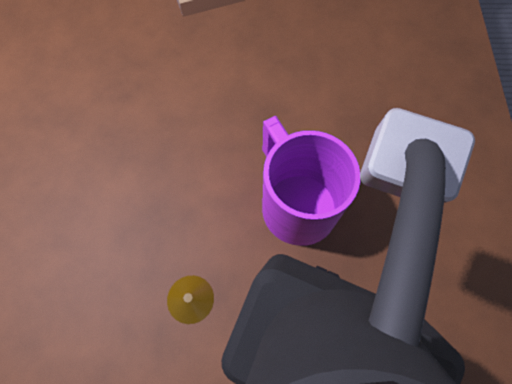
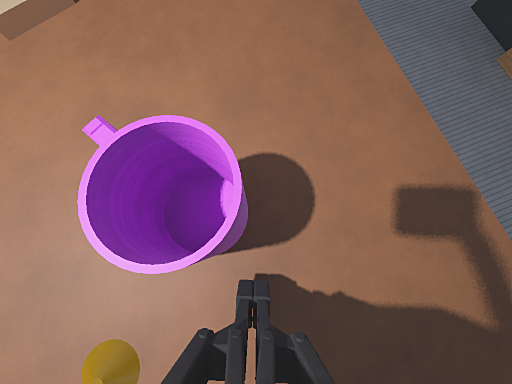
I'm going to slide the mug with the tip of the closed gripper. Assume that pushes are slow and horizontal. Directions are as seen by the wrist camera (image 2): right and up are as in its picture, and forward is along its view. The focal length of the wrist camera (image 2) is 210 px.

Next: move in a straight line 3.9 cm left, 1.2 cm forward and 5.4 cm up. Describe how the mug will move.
It slides along with almost no turn.

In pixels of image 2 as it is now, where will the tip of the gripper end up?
(202, 216)
